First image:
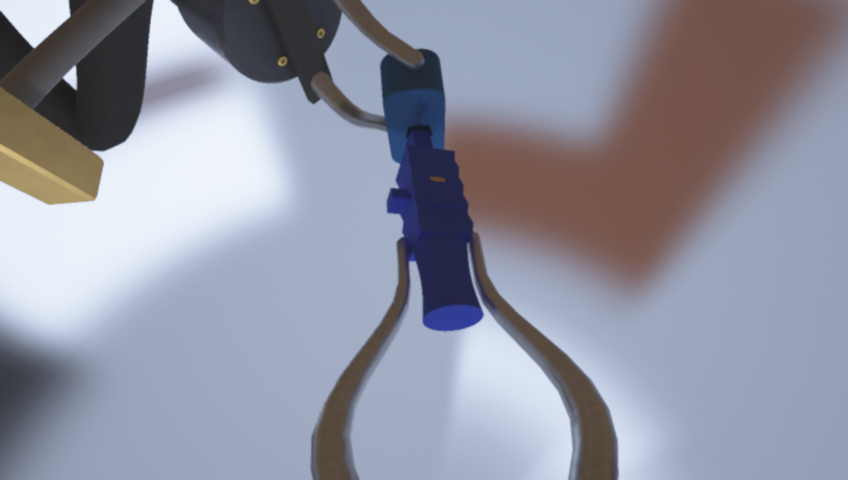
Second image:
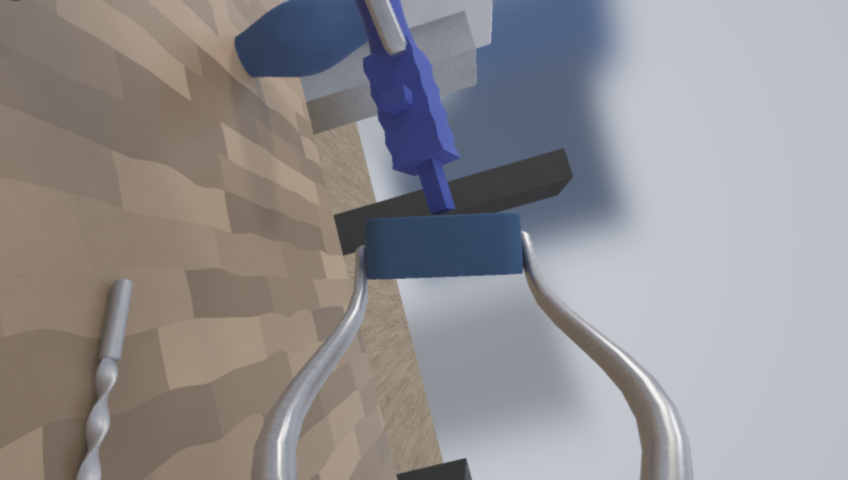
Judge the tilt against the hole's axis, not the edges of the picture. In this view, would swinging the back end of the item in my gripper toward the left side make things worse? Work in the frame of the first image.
No

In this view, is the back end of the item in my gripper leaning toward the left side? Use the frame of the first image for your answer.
No

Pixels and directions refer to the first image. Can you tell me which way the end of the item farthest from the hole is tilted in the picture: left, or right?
Right

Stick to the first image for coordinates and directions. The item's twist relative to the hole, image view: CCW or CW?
CW

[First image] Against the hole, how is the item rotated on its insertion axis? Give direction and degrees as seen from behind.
Clockwise 19°

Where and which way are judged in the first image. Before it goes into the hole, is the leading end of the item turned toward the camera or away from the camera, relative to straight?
away

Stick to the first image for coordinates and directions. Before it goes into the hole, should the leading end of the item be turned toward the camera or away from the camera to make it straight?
toward

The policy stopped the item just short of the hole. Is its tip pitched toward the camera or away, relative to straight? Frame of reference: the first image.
Its tip is pitched away from the camera.
